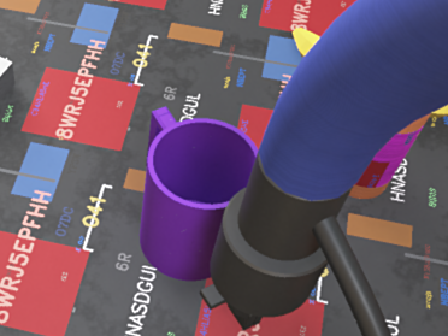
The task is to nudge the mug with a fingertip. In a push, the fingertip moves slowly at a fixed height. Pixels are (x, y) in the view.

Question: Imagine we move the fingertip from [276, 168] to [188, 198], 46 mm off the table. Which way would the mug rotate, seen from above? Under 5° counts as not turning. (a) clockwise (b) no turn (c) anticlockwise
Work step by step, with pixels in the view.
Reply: In the view, it goes mostly left.
The center of mass is at [190, 202]. Projected to the push's height, it's at [191, 198].
The push's line passes through the center of mass.
Pushing left, through the center of mass, slides it with almost no turn.
Answer: b
